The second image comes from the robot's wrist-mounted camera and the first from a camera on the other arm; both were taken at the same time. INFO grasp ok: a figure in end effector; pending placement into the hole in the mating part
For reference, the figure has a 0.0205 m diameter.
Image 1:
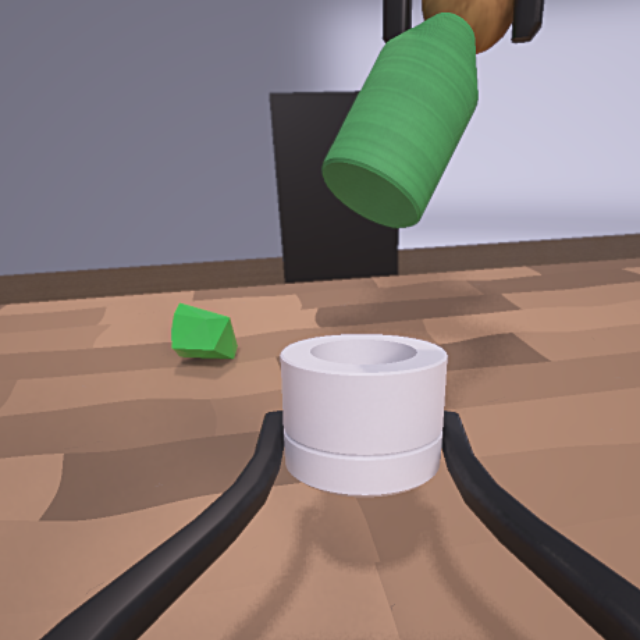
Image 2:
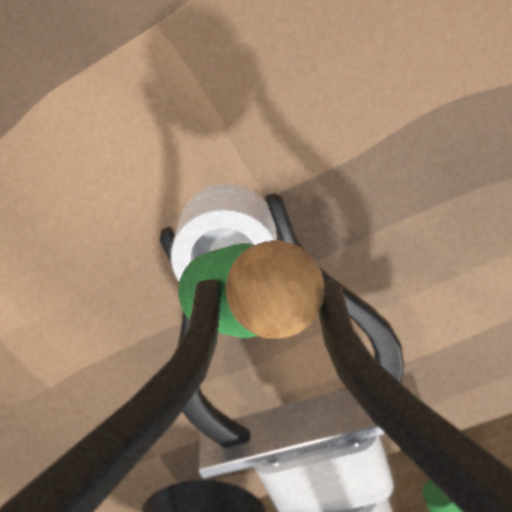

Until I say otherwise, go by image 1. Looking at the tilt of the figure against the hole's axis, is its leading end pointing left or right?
left
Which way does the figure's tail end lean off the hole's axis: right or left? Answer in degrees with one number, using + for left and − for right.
-26
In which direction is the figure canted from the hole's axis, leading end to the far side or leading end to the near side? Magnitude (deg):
24 degrees to the near side
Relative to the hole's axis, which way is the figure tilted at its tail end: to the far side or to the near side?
far side
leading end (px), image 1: (369, 197)
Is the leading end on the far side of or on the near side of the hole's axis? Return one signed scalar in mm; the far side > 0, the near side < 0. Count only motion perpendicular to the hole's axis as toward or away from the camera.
+5
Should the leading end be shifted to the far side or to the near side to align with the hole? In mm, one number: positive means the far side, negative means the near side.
-5
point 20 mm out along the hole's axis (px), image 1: (364, 243)
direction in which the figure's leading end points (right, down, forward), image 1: [-0.45, 0.89, -0.04]
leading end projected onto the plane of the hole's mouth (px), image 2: (222, 245)
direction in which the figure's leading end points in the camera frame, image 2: [-0.31, 0.02, 0.95]
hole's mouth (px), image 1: (363, 350)
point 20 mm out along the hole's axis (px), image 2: (221, 292)
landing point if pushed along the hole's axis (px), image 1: (367, 345)
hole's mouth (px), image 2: (224, 259)
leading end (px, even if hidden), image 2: (217, 291)
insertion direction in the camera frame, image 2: [0.01, -0.48, 0.88]
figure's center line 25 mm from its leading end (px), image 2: (246, 290)
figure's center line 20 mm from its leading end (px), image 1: (417, 103)
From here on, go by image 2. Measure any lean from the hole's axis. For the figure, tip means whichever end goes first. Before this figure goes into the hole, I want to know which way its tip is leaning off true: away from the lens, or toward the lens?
Away from the lens
